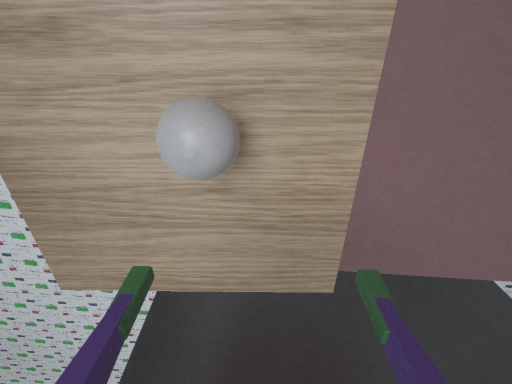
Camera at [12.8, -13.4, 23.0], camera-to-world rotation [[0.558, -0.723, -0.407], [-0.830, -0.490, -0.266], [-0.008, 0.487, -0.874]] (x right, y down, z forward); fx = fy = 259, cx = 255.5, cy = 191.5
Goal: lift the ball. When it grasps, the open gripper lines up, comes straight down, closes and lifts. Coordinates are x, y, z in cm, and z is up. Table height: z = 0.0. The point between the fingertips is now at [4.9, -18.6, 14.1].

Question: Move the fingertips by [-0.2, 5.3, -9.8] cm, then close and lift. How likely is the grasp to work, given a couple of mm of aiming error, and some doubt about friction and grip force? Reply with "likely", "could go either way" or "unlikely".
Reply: could go either way

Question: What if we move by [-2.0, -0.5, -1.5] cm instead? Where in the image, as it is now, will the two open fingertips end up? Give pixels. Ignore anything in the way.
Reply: [157, 277] and [328, 280]

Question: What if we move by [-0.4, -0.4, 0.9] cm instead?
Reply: [150, 295] and [361, 298]

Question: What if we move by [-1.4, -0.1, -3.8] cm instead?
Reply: [167, 240] and [321, 242]

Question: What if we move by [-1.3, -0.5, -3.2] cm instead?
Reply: [170, 248] and [328, 251]

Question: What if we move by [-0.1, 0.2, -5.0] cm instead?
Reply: [177, 212] and [326, 215]

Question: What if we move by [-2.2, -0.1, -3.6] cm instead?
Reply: [161, 250] and [313, 253]

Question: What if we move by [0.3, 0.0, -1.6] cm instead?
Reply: [166, 245] and [350, 248]

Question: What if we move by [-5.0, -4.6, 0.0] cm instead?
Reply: [191, 351] and [351, 354]
